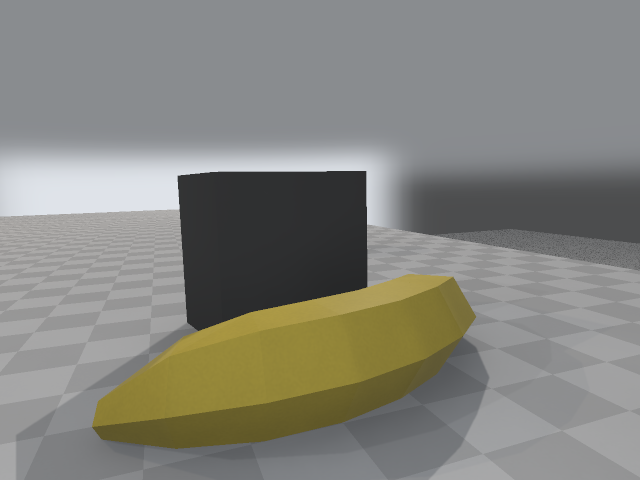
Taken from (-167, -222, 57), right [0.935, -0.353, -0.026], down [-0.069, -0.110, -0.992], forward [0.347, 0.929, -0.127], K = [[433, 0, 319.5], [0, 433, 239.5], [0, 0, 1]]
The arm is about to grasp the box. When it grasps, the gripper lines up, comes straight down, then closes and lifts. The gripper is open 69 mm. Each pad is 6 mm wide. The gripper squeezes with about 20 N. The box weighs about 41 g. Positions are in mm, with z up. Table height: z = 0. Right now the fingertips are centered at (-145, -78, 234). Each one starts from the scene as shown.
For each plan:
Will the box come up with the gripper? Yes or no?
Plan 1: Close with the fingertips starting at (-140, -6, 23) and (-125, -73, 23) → Yes
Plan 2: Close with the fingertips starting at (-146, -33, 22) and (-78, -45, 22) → No
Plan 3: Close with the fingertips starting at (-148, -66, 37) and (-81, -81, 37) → No
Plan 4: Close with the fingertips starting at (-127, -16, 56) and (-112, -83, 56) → Yes
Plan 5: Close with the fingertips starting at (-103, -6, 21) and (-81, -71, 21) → Yes
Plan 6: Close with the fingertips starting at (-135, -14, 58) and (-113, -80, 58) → Yes
